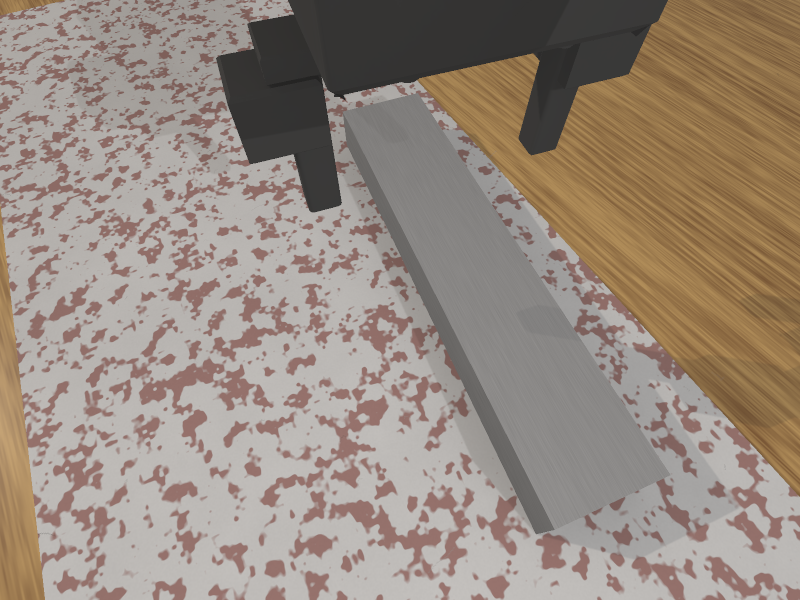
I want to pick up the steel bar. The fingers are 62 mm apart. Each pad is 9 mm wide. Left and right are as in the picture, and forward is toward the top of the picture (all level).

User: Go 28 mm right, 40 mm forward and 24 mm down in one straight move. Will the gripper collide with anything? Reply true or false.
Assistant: false
